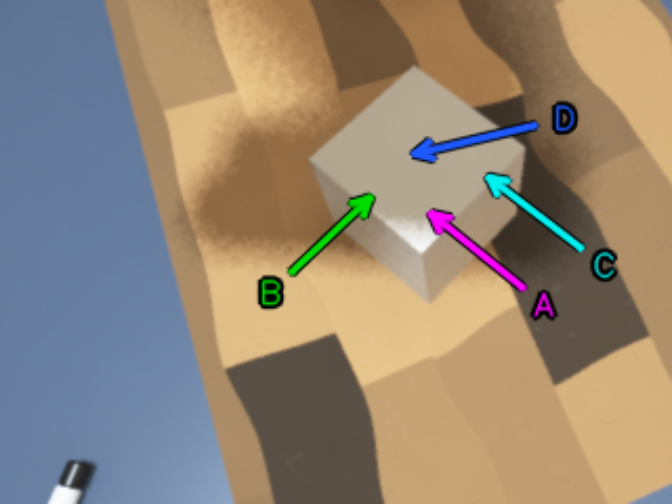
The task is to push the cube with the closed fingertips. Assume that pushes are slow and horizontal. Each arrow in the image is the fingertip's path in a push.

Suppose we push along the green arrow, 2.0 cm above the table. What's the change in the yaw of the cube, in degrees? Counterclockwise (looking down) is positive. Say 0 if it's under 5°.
-23
